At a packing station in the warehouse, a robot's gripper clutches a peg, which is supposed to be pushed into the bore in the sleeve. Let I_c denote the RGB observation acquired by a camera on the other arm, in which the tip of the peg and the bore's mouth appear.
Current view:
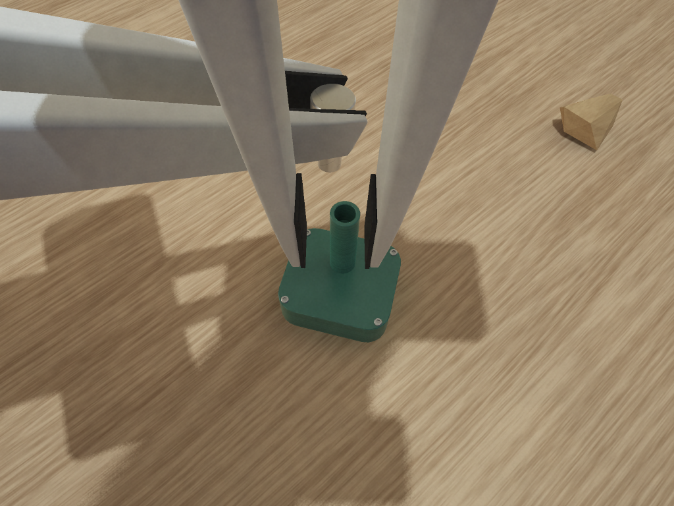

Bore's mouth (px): (345, 213)
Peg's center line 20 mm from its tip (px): (331, 128)
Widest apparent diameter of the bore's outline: 22 px
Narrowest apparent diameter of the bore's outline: 18 px
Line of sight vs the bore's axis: 34 degrees
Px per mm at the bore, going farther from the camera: 1.7
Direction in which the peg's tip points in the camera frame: [-0.06, 0.55, 0.83]
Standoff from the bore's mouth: 38.3 mm
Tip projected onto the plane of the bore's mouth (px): (329, 217)
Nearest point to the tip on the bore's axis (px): (347, 160)
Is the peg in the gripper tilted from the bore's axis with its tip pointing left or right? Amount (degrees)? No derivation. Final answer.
2 degrees left
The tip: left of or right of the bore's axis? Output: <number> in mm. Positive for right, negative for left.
-7.5
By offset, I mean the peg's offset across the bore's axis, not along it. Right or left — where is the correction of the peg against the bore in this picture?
Right
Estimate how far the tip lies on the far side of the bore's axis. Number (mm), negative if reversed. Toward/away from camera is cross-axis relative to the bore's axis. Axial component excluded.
-2.9
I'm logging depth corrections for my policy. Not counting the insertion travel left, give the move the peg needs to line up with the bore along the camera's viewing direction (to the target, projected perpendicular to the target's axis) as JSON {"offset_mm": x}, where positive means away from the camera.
{"offset_mm": 2.9}
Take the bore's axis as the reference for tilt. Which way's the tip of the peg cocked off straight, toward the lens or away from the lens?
Toward
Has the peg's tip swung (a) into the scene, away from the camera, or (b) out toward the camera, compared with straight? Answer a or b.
b
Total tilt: 5 degrees
